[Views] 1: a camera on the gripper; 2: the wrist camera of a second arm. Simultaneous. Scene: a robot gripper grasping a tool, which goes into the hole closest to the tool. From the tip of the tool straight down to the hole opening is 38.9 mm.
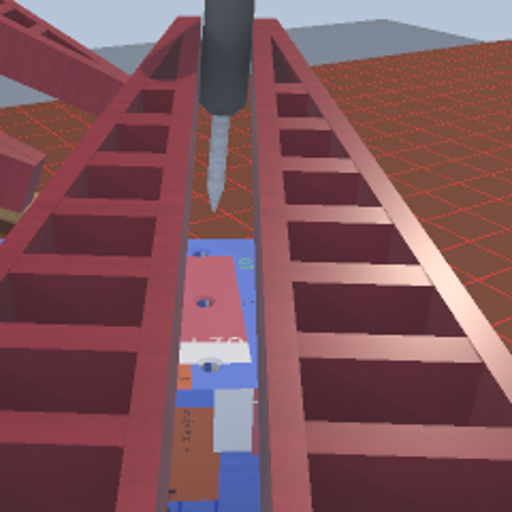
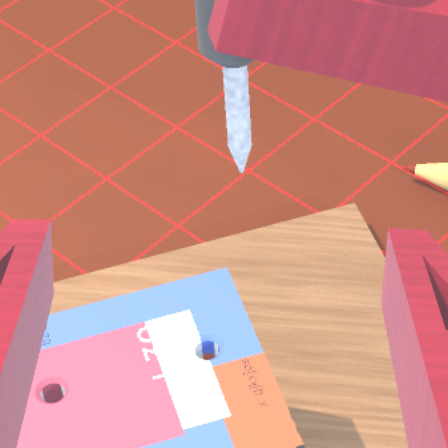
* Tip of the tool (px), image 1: (213, 211)
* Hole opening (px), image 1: (210, 364)
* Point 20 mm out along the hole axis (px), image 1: (212, 280)
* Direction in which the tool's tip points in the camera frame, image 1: [-0.07, 0.98, 0.20]
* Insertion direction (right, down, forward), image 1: [-0.02, 0.98, 0.20]
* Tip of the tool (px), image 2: (241, 171)
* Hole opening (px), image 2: (206, 347)
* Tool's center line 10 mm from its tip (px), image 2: (238, 118)
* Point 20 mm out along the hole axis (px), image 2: (199, 268)
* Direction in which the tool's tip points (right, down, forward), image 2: [0.07, 0.71, 0.70]
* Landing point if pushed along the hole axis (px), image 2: (250, 338)
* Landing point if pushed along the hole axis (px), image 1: (209, 385)

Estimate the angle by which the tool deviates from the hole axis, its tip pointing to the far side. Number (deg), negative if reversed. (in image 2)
-3

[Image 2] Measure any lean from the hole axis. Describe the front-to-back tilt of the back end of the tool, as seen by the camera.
Leaning away from the camera

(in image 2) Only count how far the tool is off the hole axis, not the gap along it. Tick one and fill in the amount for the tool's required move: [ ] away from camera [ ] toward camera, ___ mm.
Toward camera, 1.3 mm

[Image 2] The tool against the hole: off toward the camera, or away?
away
